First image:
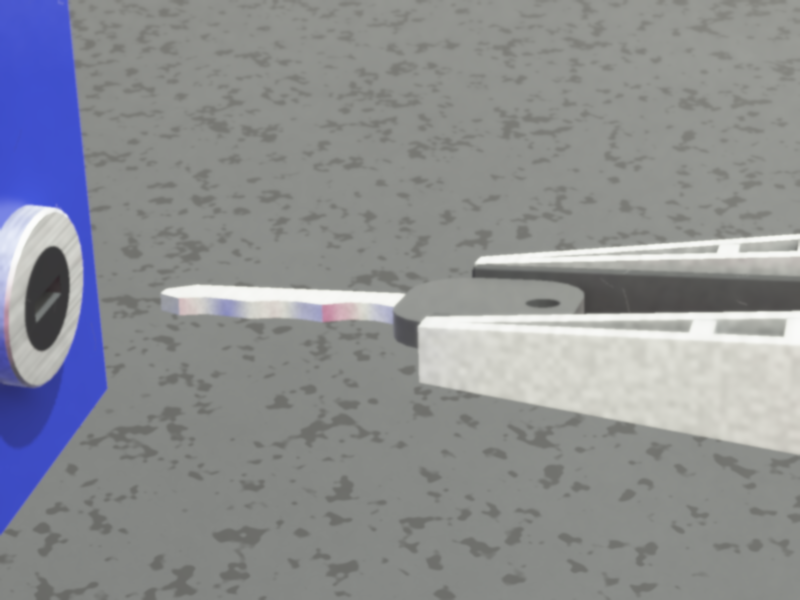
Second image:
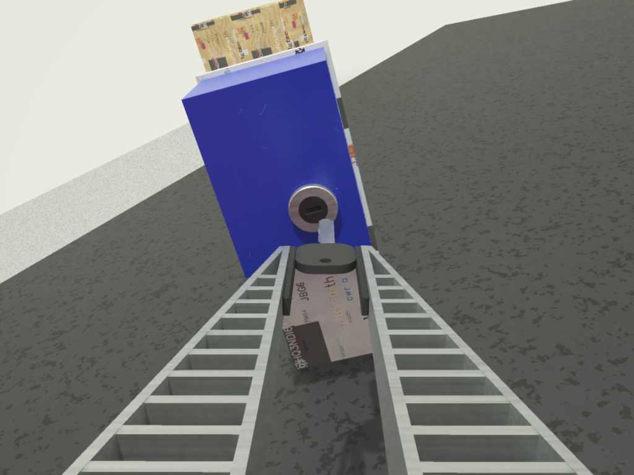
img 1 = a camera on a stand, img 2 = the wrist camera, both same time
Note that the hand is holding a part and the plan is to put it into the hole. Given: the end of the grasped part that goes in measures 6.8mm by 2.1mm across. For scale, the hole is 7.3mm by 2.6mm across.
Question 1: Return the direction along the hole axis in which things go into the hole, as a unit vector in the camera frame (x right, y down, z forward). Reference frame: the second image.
[-0.01, -0.42, 0.91]
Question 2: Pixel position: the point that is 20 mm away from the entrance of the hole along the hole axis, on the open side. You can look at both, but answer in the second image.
(313, 228)
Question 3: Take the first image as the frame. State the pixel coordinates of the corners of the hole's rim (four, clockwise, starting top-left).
(58, 274), (61, 293), (36, 323), (33, 303)
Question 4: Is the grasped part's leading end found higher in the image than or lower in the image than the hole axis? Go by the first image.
higher
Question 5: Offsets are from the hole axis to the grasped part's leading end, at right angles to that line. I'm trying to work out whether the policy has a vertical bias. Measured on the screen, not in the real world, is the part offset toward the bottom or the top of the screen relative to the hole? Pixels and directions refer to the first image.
Top
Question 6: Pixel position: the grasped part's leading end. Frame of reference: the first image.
(164, 299)
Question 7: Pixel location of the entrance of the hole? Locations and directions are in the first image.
(47, 298)
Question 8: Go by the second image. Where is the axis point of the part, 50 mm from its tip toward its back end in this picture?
(325, 269)
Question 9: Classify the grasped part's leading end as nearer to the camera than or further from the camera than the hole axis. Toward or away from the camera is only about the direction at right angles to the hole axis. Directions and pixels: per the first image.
further
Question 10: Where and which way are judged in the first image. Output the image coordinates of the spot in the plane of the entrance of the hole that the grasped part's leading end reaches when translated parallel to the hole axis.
(64, 287)
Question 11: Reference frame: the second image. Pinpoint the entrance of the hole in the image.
(313, 210)
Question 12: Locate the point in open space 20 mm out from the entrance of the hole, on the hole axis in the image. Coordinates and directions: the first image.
(206, 318)
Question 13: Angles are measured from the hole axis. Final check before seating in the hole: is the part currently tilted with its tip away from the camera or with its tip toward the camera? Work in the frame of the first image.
It is tilted with its tip 3° away from the camera.
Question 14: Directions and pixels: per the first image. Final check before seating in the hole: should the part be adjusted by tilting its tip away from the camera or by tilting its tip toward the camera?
It should be adjusted by tilting its tip 3° toward the camera.
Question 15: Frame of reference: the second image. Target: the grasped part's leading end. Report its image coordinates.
(325, 221)
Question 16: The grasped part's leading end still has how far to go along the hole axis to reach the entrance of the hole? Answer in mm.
12.9 mm
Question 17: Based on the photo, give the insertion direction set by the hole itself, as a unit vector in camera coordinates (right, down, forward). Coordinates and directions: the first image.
[-0.97, -0.12, 0.21]
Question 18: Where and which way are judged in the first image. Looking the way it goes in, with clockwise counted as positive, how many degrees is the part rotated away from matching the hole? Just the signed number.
+14
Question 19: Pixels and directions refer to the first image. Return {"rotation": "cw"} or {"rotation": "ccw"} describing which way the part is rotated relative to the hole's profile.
{"rotation": "cw"}
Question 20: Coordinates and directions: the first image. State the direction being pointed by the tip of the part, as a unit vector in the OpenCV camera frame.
[-0.97, -0.04, 0.25]
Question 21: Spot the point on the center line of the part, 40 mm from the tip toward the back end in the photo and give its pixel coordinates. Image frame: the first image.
(489, 314)
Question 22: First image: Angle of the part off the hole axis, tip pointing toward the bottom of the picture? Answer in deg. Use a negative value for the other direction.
4
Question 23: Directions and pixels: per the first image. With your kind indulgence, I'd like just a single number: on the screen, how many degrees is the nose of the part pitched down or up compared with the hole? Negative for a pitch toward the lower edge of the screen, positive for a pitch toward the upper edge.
-4°
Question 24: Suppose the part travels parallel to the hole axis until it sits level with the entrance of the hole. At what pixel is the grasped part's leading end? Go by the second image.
(324, 209)
